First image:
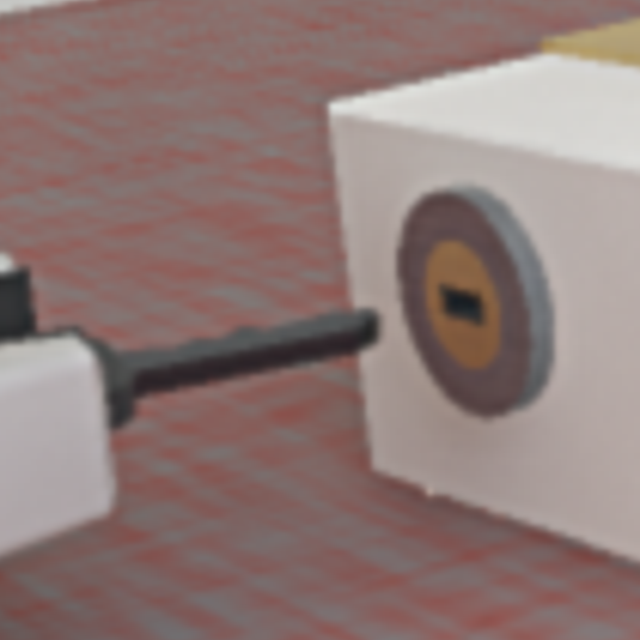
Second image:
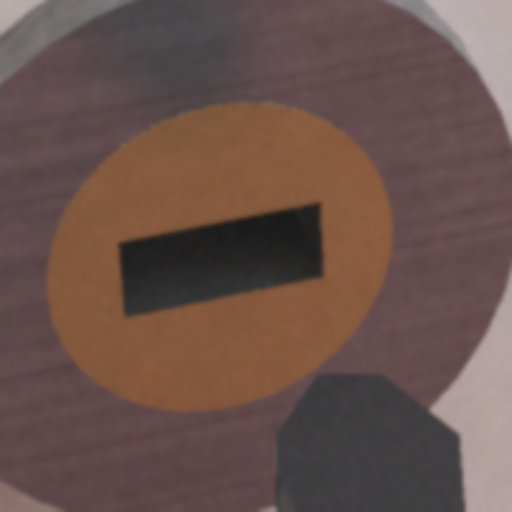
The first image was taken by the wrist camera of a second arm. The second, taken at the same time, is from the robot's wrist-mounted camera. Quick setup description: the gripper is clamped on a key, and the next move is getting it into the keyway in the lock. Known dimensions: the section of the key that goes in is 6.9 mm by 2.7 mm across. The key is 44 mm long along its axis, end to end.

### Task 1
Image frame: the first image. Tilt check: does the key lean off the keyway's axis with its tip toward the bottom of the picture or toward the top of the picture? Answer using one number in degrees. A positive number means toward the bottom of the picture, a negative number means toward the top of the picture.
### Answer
+4
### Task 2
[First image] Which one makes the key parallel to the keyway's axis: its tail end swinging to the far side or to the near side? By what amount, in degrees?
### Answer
Near side, 14 degrees
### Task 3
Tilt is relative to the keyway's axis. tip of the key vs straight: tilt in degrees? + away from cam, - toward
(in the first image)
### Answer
-14°
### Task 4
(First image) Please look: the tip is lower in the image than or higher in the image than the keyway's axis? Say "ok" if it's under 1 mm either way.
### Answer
ok
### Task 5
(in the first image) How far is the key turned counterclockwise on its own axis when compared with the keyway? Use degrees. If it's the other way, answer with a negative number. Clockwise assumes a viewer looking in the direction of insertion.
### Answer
-4
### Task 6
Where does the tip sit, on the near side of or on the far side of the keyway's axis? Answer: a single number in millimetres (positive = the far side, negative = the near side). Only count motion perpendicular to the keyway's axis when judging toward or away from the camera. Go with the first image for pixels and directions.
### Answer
-2.1
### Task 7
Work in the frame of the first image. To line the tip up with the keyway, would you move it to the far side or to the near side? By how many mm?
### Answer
Far side, 2.1 mm
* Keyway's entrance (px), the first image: [462, 305]
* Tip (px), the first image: [377, 324]
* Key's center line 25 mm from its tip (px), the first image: [116, 376]
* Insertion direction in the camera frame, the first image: [0.75, -0.22, 0.62]
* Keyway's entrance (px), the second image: [222, 259]
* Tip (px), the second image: [348, 407]
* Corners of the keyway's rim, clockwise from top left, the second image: [117, 241], [320, 201], [324, 276], [123, 318]
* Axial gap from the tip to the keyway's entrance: 10.9 mm
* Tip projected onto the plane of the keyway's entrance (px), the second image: [270, 226]
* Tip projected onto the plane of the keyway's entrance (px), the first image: [472, 298]
